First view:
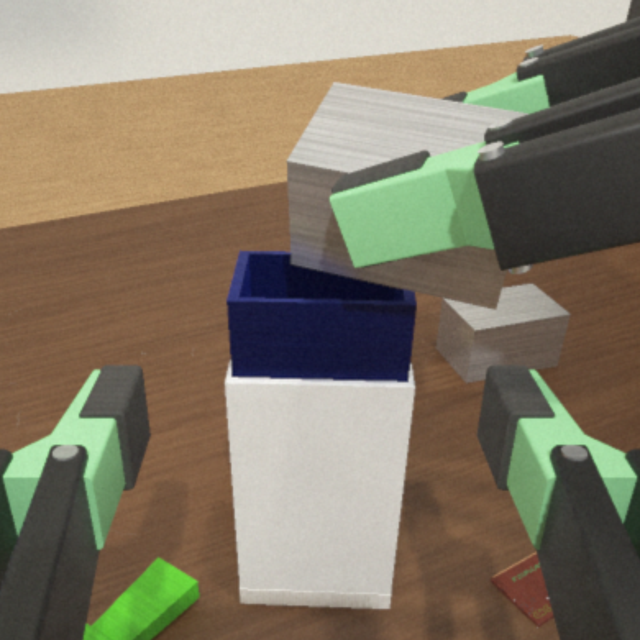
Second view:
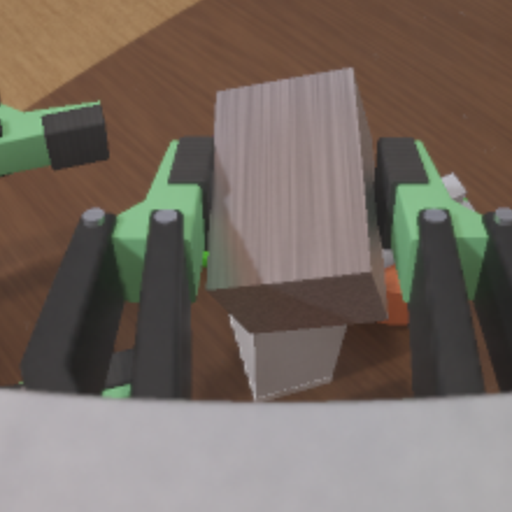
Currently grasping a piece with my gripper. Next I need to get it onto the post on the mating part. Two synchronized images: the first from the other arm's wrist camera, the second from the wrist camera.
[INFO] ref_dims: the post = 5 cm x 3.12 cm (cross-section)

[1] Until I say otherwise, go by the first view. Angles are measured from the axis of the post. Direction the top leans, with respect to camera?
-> Toward the camera.
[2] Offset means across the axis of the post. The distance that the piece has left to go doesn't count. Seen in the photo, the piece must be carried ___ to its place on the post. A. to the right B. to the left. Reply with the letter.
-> B
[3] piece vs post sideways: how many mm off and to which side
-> 22.8 mm, right
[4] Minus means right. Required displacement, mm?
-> 22.8 mm
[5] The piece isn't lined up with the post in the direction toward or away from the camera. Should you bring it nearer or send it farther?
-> Nearer
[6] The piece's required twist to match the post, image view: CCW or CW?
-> CCW
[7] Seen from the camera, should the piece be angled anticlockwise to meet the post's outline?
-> Yes
